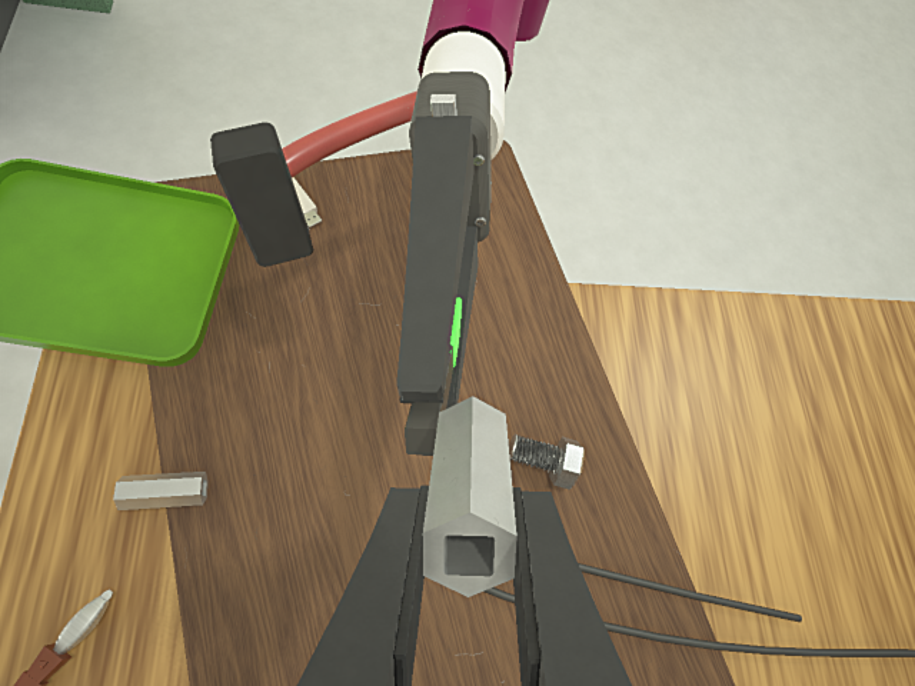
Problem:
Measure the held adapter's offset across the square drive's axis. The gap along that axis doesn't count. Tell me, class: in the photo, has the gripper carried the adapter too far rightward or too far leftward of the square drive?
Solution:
It has carried it too far rightward.
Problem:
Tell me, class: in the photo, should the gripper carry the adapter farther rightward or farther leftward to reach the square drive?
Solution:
It should carry it farther leftward.
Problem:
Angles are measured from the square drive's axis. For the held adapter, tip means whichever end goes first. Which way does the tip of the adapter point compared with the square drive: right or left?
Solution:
Left
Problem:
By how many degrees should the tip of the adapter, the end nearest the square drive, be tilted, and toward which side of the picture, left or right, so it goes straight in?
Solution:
1.6° to the right
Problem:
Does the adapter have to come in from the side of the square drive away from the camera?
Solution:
No
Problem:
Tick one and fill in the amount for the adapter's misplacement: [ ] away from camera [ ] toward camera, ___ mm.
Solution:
Toward camera, 8 mm
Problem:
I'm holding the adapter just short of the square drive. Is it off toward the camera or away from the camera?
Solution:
It's off toward the camera.
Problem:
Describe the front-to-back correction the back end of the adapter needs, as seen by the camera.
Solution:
Leaning away from the camera
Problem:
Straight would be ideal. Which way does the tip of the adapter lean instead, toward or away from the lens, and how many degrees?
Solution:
Away from the lens, 7.4°
